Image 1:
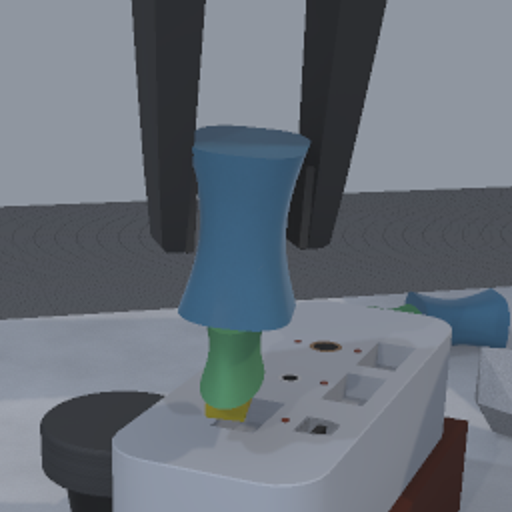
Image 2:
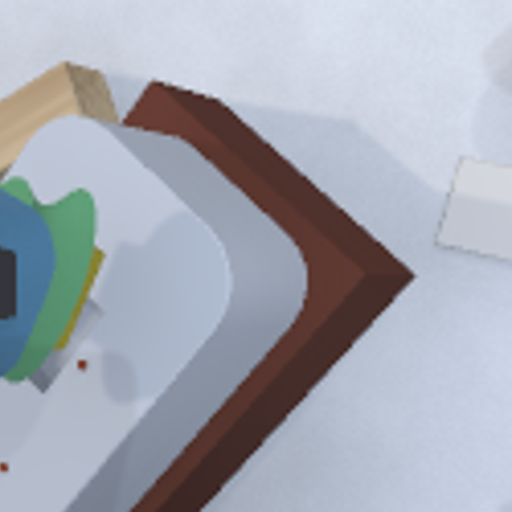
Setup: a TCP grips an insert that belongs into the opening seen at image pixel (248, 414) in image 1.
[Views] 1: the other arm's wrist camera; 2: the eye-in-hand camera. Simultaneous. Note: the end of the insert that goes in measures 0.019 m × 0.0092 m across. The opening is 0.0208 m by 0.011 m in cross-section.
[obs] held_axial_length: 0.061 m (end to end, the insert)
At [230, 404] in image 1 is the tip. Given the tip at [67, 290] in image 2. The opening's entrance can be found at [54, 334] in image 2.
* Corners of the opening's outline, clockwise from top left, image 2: [67, 272], [105, 312], [42, 394], [7, 355]
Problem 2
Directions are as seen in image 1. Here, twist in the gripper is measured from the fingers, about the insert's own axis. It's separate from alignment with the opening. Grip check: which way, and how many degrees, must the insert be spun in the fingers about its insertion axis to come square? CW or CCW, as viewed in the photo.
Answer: CCW 28°
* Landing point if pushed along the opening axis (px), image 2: [87, 290]
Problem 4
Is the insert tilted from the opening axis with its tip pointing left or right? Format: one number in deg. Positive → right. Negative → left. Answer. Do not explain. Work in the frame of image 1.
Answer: -3
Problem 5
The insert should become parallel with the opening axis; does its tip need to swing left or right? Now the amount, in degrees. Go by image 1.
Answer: Right, 3°
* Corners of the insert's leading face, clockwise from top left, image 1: [218, 387], [254, 391], [244, 422], [205, 417]
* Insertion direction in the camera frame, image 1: [-0.03, 0.92, 0.40]
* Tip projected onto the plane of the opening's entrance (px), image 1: [230, 430]
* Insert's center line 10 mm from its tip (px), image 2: [33, 288]
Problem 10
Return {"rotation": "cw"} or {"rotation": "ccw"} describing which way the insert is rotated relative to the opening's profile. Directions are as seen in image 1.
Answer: {"rotation": "ccw"}
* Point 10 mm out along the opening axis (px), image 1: [249, 375]
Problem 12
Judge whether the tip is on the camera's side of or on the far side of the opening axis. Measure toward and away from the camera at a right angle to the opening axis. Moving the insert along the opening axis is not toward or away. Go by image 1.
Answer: Camera's side
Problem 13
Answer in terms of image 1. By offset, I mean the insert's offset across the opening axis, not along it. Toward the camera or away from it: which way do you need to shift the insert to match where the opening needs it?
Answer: Away
